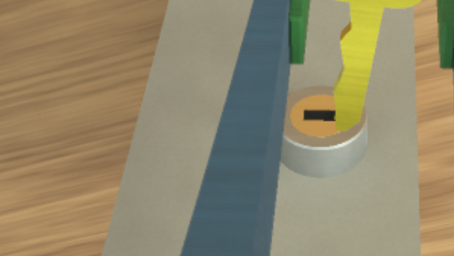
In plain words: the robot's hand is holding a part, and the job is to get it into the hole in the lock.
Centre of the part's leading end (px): (341, 125)
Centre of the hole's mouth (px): (320, 115)
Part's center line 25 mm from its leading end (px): (361, 22)
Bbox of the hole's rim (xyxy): [303, 109, 338, 121]
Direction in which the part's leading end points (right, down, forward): [-0.15, 0.80, 0.58]
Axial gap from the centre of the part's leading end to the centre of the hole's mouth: 11.3 mm
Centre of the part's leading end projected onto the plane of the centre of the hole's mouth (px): (340, 169)
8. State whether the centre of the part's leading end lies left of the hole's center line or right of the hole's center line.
Right
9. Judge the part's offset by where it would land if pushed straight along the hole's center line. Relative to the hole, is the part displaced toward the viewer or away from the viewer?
Toward the viewer
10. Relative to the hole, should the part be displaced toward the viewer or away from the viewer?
Away from the viewer
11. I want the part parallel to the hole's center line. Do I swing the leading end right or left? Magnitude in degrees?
Right, 8°
